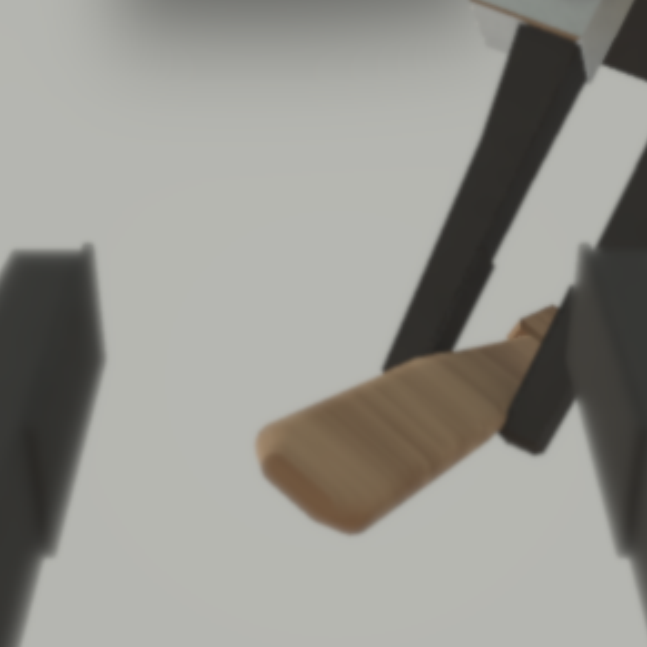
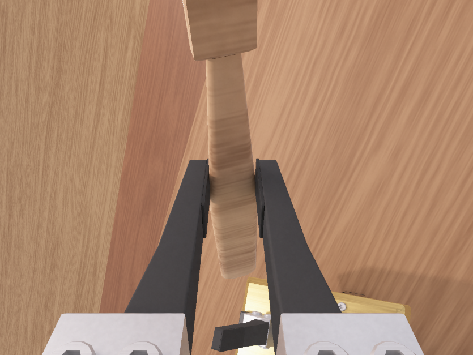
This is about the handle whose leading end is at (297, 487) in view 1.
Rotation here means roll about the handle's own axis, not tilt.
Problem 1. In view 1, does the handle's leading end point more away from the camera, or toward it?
Toward

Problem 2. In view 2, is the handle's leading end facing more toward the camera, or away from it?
Away

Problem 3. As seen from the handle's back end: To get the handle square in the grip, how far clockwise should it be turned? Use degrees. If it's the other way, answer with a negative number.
15.5
